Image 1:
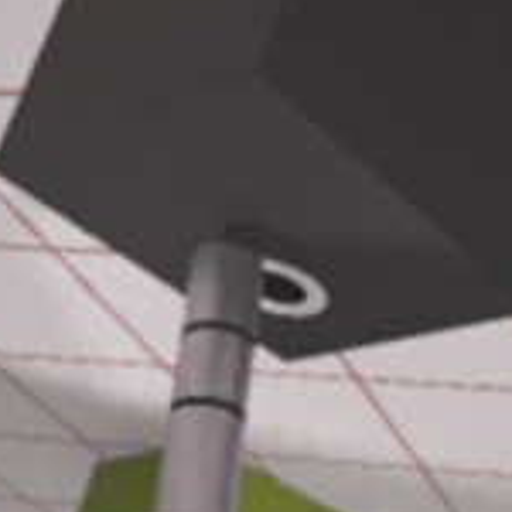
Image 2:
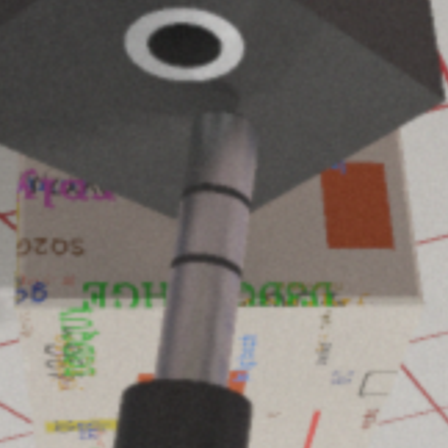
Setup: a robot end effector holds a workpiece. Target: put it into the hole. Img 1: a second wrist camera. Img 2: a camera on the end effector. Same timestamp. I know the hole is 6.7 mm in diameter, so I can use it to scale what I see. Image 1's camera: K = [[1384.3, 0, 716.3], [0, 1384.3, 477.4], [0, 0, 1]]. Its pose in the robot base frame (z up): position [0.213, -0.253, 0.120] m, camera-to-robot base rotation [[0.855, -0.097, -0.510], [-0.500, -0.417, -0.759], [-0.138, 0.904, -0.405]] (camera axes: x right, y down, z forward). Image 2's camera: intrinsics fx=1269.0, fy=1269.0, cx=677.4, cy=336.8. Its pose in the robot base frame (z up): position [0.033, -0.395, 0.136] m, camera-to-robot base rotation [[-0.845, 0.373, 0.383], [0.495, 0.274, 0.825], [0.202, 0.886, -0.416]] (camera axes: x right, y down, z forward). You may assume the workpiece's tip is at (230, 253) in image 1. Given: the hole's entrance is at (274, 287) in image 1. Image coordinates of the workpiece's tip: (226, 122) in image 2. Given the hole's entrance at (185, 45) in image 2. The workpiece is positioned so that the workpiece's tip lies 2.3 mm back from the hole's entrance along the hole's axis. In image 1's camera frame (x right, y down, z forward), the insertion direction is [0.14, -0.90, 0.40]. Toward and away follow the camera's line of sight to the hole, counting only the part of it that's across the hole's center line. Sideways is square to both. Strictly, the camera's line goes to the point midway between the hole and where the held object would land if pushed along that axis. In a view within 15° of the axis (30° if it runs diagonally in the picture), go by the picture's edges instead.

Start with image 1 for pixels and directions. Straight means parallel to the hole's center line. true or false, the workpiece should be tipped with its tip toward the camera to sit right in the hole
true
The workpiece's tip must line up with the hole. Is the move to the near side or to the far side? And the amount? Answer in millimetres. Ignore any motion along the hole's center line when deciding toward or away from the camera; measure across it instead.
far side, 8 mm
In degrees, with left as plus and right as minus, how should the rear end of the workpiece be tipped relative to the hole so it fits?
+9°
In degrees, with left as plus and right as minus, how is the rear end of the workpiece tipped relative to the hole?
-9°
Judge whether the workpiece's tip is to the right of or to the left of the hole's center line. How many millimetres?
left, 5 mm
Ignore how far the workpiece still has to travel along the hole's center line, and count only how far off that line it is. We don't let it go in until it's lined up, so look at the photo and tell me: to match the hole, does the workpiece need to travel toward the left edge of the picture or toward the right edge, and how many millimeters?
Toward the right edge, 5 mm
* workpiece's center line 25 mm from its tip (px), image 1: (196, 501)
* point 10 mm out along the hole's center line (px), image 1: (246, 375)
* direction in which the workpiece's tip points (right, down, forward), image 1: [-0.03, -0.91, 0.42]
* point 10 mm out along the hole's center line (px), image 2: (189, 133)
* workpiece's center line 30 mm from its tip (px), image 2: (188, 402)
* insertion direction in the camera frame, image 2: [-0.20, -0.89, 0.42]
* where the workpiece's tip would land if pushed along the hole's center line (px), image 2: (225, 103)
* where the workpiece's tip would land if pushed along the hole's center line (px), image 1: (237, 232)
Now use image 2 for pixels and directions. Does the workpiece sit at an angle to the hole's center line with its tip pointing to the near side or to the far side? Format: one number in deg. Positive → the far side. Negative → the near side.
-3
